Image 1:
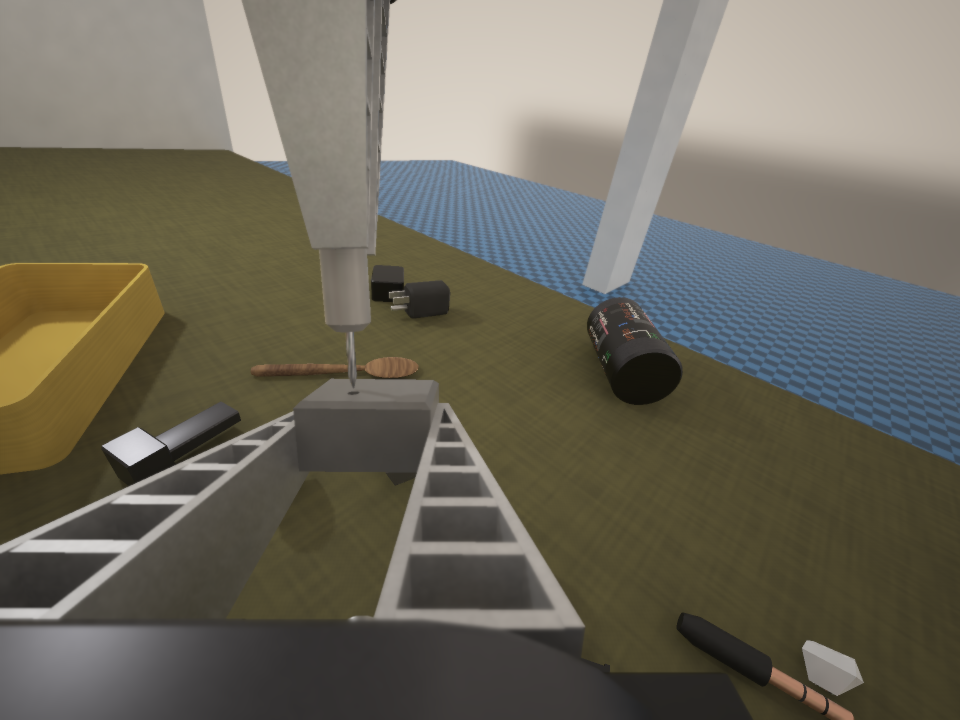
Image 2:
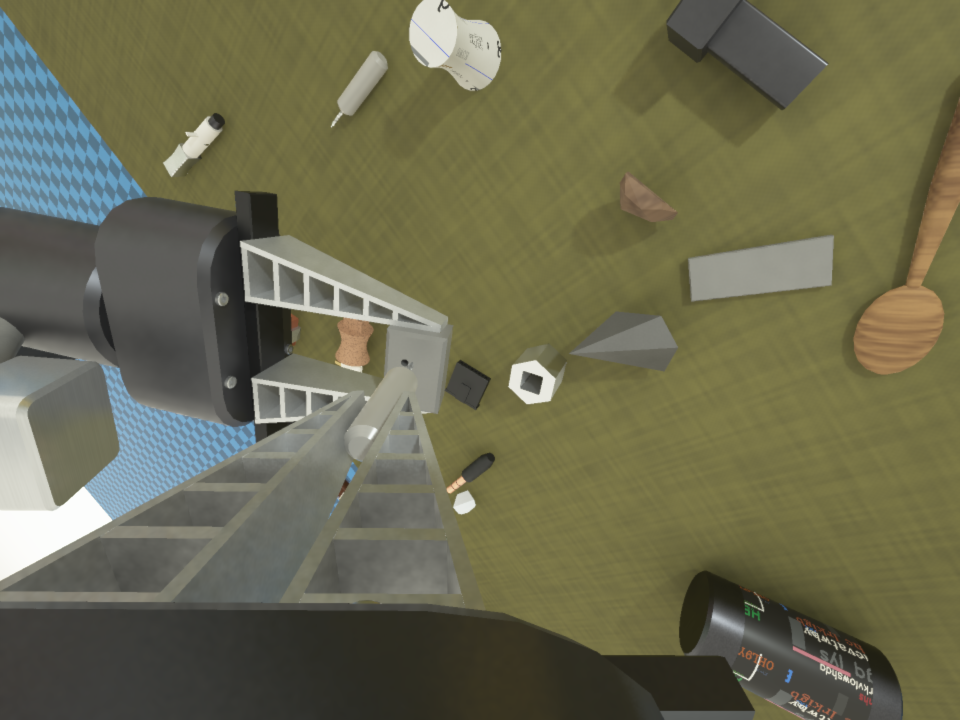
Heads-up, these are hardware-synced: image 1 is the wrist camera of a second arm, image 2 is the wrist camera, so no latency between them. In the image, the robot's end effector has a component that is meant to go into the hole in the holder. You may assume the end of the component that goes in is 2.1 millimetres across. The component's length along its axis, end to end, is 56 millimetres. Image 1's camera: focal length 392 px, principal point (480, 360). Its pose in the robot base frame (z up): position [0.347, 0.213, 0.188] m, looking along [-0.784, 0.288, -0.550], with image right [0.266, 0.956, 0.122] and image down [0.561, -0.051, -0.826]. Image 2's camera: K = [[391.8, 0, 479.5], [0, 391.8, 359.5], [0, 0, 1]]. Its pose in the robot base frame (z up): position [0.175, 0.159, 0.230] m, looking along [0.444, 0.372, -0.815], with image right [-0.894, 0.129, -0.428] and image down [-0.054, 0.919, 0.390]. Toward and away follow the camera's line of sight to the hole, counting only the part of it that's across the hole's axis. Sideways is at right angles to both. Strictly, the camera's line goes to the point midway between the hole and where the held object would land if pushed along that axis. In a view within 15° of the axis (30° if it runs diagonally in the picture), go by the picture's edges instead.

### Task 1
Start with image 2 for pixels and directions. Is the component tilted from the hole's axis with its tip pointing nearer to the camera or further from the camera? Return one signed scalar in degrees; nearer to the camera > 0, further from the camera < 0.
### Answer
-1

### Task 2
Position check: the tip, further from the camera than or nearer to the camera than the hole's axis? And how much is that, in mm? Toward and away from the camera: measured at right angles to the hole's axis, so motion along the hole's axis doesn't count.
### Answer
Nearer, 1.9 mm

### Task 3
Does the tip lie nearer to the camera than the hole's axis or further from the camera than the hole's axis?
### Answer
Nearer

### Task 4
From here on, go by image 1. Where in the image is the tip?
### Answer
(353, 388)

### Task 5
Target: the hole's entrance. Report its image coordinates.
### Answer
(353, 393)

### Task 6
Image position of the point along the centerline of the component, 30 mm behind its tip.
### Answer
(344, 270)

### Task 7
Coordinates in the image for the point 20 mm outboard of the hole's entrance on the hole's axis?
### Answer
(348, 314)

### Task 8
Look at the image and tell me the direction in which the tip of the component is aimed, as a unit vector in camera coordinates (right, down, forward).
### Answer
[0.00, 0.98, 0.21]

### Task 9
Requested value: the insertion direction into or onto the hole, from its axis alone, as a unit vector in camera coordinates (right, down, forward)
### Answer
[-0.02, 0.98, 0.22]

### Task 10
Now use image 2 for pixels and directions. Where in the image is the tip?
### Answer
(412, 362)

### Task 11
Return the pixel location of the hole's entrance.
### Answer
(404, 362)

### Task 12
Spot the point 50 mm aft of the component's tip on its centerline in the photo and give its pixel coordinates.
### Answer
(369, 436)

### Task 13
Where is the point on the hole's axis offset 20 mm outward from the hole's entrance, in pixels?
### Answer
(389, 386)

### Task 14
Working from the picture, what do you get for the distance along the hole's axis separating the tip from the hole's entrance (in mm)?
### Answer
0.3 mm

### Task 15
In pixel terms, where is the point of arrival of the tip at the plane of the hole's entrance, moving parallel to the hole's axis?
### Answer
(412, 362)

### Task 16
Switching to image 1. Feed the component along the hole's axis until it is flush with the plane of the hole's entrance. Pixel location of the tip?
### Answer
(353, 389)

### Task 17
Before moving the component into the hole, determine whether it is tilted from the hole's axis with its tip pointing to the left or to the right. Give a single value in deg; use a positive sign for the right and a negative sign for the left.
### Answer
1
